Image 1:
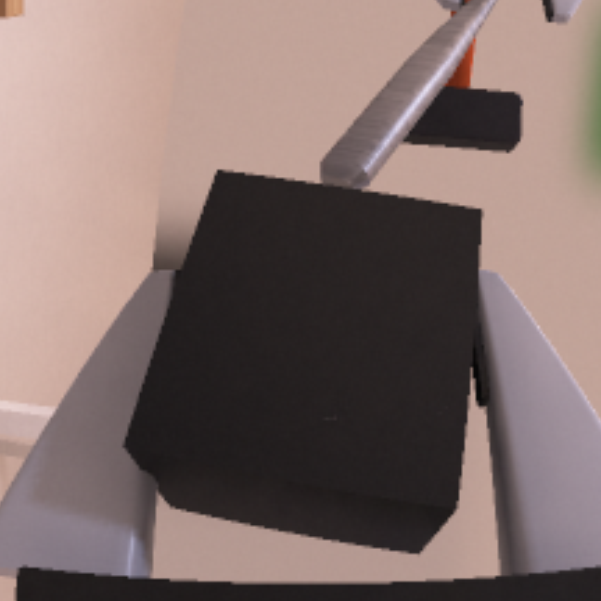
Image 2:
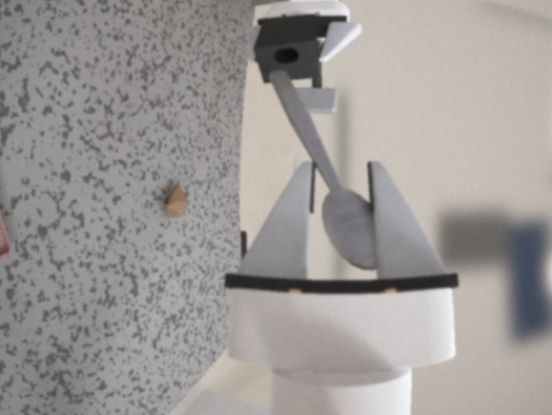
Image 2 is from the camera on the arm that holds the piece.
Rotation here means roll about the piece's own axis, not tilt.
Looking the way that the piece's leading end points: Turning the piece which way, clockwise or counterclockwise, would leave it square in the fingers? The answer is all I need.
counterclockwise

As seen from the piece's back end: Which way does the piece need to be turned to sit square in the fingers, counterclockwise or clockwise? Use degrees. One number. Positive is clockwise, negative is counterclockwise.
-16

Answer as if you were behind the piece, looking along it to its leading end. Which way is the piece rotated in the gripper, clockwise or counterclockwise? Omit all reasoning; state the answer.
clockwise
